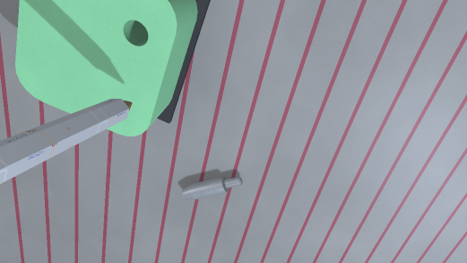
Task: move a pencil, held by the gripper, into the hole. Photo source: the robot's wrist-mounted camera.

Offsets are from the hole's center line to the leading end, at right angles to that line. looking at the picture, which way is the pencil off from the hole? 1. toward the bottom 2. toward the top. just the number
1
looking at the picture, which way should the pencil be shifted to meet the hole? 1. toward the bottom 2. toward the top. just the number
2
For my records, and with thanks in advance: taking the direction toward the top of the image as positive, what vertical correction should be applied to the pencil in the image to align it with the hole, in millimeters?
+26.2 mm
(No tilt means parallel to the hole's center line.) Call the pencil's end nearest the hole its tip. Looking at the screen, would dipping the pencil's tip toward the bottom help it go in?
No
